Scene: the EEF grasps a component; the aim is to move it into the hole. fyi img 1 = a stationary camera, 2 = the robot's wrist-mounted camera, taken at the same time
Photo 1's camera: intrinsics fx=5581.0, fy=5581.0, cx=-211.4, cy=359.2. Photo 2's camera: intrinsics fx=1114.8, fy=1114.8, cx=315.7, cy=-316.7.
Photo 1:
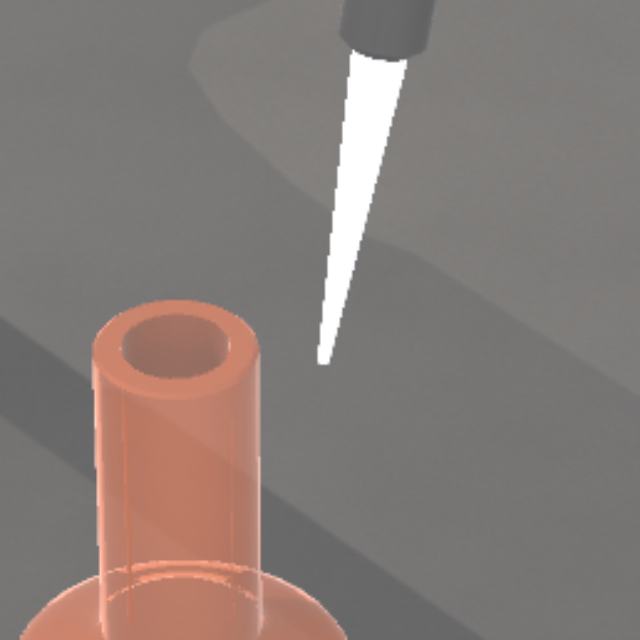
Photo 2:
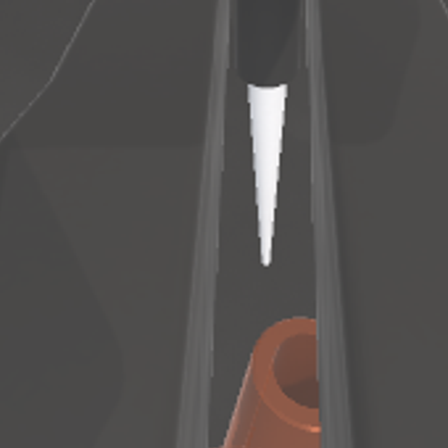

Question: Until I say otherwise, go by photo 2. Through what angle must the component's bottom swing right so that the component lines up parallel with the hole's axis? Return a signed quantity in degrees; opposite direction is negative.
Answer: -12

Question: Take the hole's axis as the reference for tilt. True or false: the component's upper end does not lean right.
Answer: true

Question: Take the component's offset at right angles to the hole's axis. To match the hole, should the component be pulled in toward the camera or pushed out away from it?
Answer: Pulled in

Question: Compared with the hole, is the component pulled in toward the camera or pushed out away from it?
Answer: Pushed out

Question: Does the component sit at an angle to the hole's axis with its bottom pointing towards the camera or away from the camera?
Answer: Away

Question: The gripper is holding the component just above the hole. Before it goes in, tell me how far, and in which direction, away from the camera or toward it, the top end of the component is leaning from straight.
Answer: 4 degrees, toward the camera
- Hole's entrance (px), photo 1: (175, 346)
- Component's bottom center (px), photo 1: (323, 361)
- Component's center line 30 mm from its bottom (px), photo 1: (376, 73)
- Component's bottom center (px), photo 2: (265, 261)
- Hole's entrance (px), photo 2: (311, 370)
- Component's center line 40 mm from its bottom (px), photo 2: (267, 25)
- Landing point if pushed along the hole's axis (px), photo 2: (262, 274)
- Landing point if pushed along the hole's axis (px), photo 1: (323, 381)

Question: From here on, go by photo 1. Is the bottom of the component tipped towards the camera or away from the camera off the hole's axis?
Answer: Towards

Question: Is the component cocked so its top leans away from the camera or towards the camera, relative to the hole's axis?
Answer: Away

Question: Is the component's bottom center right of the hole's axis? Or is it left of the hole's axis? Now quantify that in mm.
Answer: Right, 13.8 mm

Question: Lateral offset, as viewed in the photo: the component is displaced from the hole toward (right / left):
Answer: Right
